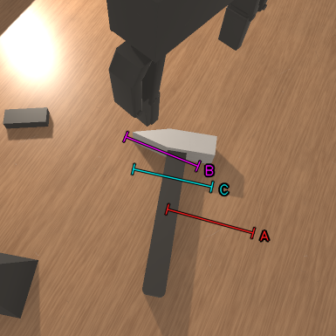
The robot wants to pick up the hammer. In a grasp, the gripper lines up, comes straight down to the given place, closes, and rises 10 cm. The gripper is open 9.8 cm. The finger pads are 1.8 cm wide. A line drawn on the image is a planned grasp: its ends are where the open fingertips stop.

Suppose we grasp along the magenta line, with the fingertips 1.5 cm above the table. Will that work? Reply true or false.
true
